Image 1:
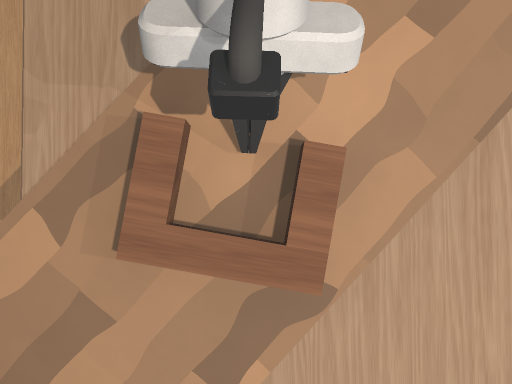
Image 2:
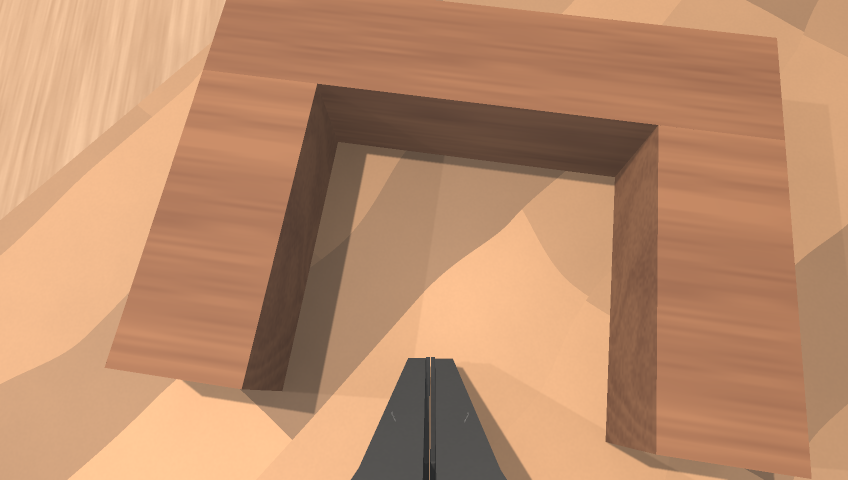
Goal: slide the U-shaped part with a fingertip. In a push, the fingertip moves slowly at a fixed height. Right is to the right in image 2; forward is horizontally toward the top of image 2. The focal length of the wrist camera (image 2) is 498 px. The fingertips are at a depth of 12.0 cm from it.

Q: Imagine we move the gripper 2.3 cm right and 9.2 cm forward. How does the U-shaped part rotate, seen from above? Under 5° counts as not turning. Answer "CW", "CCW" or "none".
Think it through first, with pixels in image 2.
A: The push goes from [430, 367] to [506, 46].
In image 2, it goes mostly up.
The center of mass is at [474, 172]. Projected to the push's height, it's at [471, 185].
The push's line passes through the center of mass.
Pushing up, through the center of mass, slides it with almost no turn.
Answer: none
